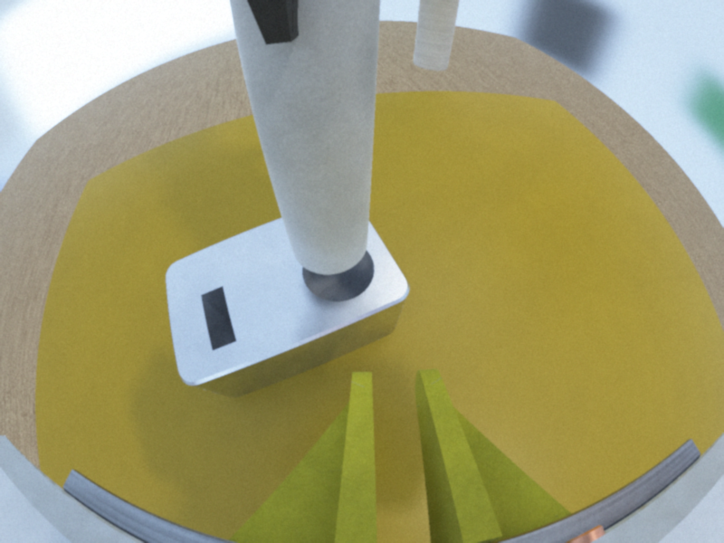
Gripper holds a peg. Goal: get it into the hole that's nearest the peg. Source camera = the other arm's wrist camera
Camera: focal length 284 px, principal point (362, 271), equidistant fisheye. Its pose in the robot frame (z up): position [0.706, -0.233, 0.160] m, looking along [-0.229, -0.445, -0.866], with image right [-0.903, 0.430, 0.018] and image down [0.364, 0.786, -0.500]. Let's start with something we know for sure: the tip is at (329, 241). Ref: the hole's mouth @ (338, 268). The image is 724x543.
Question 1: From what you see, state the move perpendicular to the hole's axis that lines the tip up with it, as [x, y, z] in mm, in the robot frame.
[-1.1, 4.2, 0.0]
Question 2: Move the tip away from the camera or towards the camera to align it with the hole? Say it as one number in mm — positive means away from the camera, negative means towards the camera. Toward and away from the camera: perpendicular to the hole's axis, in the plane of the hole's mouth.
-4
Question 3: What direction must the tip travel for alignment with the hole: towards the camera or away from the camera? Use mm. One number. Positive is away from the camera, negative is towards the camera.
-4
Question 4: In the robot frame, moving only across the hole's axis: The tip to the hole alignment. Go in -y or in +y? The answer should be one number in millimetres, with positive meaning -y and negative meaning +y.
-4
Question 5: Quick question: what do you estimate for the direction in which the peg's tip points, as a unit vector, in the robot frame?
[0.00, 0.00, -1.00]
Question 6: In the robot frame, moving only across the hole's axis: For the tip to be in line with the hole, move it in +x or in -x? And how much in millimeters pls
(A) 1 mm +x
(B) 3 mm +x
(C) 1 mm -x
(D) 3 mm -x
C
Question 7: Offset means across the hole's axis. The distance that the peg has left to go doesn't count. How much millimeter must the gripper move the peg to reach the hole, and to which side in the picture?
2 mm to the right
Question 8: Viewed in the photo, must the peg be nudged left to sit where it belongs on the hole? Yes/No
No
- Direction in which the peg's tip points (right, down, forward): [-0.02, 0.50, 0.87]
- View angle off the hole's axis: 30.8 degrees
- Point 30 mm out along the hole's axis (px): (333, 226)
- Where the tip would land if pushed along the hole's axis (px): (332, 262)
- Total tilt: 0.0 degrees
